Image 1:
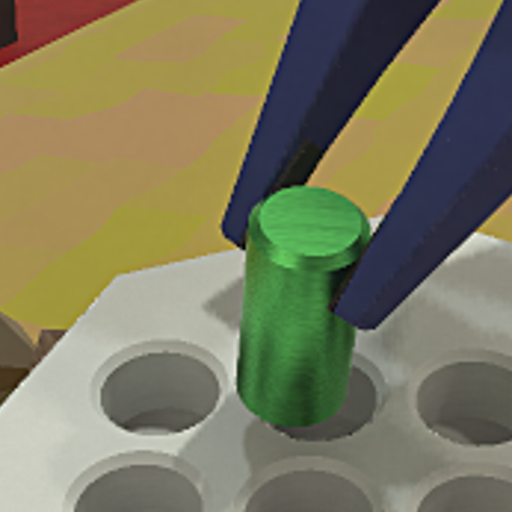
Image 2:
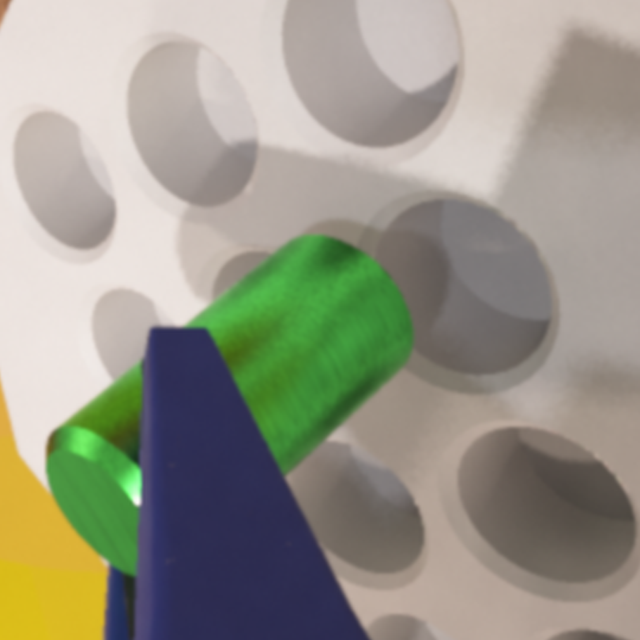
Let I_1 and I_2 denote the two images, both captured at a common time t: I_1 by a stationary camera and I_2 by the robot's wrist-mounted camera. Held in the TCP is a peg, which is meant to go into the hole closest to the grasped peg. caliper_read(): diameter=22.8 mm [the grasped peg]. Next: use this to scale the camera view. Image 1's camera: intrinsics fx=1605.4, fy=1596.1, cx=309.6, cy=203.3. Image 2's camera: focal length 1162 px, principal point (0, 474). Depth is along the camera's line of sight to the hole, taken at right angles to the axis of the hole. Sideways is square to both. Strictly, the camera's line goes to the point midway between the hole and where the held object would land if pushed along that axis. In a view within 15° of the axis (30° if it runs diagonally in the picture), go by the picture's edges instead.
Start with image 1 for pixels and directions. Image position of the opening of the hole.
(317, 391)

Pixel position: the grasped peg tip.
(291, 389)

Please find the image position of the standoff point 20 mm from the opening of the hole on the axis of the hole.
(316, 320)

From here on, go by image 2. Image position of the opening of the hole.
(449, 296)

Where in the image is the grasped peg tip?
(347, 302)

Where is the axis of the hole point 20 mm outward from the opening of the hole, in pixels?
(361, 365)

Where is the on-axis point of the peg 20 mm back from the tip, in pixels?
(251, 385)

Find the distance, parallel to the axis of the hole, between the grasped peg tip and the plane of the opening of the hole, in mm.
8.5 mm

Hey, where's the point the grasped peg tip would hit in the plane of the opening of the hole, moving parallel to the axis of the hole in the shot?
(384, 275)

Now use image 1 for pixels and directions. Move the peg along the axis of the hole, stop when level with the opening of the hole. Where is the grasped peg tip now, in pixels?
(292, 419)

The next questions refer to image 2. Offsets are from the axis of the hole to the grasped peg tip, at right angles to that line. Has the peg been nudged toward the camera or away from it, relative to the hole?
Away from it

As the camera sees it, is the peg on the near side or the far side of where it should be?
the far side

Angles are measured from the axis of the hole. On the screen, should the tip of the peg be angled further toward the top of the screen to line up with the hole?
No

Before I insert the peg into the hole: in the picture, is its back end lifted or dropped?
Dropped

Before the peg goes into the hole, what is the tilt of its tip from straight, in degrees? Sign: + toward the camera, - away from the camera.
+6.4°

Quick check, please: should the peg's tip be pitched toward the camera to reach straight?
No

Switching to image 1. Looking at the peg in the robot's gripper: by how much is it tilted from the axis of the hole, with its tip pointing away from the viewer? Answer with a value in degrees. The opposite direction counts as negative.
+5.1
